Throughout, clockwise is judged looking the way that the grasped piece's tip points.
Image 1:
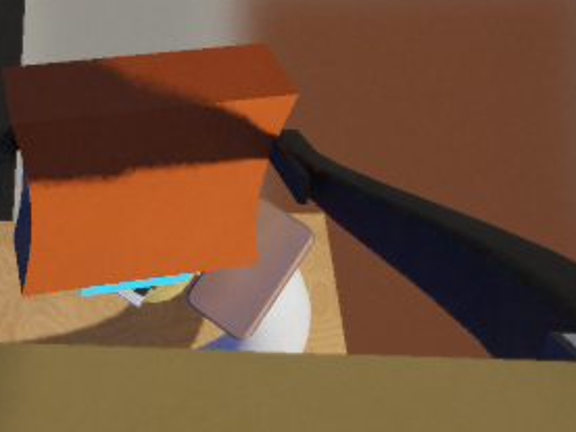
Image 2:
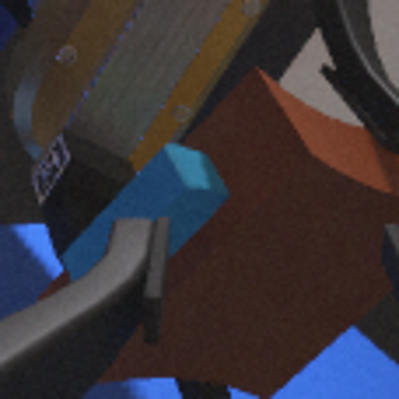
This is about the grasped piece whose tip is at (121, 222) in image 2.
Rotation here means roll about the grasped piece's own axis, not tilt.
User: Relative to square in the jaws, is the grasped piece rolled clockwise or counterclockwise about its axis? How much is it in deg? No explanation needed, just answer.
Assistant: counterclockwise, 12 degrees

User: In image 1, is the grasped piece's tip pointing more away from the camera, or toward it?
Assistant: away

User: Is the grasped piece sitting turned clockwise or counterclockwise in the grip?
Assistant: counterclockwise
